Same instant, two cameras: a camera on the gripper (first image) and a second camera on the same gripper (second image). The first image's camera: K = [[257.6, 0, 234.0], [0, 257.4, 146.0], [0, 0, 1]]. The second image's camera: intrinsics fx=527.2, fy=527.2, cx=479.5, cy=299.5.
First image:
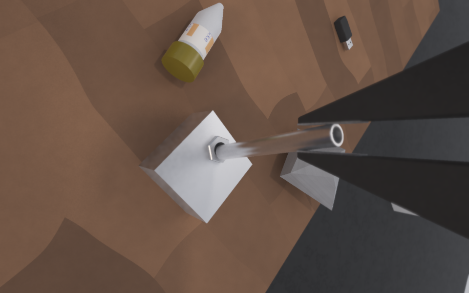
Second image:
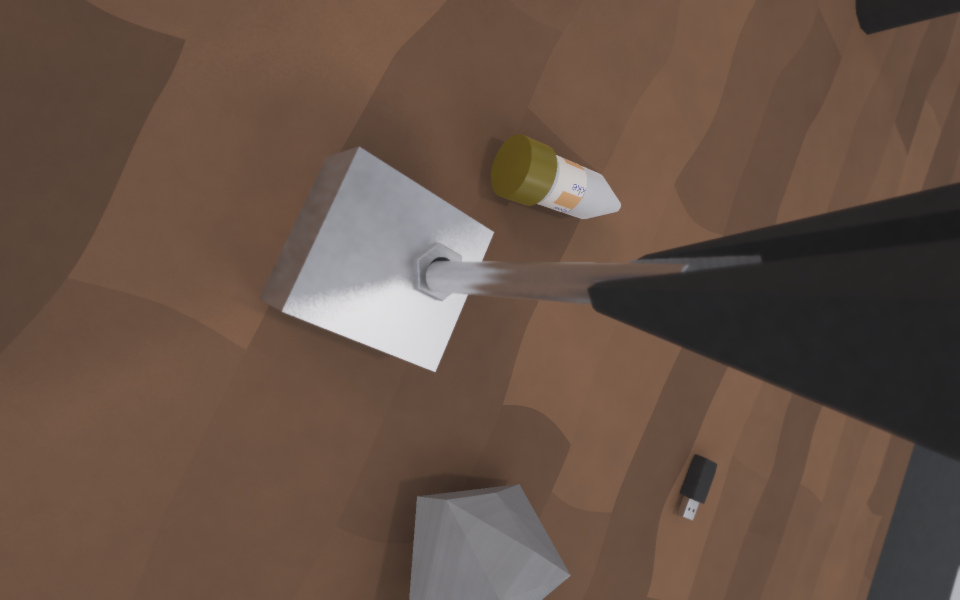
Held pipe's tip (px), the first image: (222, 152)
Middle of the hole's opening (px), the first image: (220, 149)
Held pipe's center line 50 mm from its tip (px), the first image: (275, 144)
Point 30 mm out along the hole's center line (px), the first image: (249, 151)
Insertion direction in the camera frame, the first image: [-0.61, -0.04, 0.79]
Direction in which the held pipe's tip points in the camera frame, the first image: [-0.61, 0.11, 0.79]
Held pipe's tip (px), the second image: (438, 276)
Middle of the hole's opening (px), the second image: (441, 272)
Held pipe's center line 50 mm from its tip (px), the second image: (556, 282)
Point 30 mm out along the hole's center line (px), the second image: (494, 280)
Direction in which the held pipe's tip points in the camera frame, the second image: [-0.67, -0.06, 0.74]
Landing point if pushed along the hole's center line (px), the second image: (437, 276)
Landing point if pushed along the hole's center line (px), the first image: (221, 152)
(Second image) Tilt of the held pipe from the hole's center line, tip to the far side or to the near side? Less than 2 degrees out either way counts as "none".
Near side
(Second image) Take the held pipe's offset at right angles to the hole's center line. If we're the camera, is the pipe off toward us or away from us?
toward us
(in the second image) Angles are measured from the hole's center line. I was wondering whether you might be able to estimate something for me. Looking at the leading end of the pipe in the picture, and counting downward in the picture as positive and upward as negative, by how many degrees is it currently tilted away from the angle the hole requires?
+4°
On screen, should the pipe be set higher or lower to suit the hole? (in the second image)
higher
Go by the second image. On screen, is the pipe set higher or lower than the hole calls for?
lower
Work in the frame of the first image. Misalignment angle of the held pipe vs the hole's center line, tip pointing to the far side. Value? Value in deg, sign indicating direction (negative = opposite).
+1
